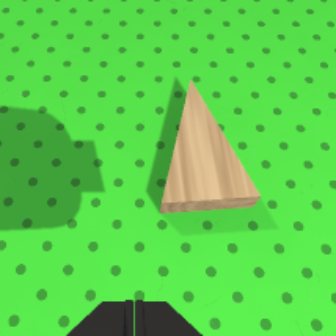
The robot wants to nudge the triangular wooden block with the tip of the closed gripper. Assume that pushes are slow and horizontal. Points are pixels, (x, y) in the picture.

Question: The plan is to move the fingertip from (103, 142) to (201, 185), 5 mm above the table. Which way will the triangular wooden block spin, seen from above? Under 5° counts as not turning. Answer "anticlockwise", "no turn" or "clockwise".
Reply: anticlockwise
